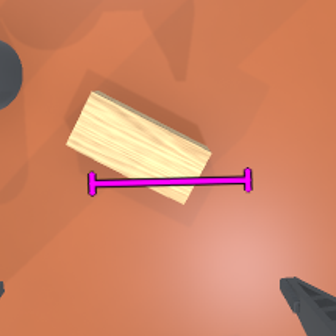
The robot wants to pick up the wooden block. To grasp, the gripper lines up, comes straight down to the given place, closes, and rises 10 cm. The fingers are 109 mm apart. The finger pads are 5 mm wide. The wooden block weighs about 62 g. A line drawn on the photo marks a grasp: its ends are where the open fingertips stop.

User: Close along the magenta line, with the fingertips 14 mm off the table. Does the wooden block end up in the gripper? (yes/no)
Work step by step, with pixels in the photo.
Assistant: Open fingertips: [92, 183] and [247, 180]
Way in: clear.
The fingers overlap it by 16 mm from their tips.
They meet a corner or a slope.
That's too steep for friction to hold.
Answer: no
